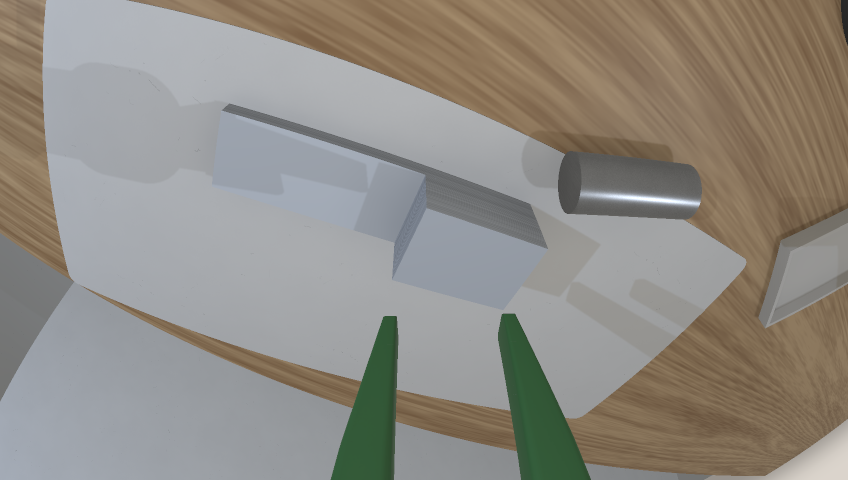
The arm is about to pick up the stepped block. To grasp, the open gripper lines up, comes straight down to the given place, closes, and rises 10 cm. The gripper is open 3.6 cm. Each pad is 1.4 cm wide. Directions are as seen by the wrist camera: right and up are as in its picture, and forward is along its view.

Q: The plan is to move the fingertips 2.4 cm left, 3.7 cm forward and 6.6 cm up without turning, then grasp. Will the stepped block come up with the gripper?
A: No.
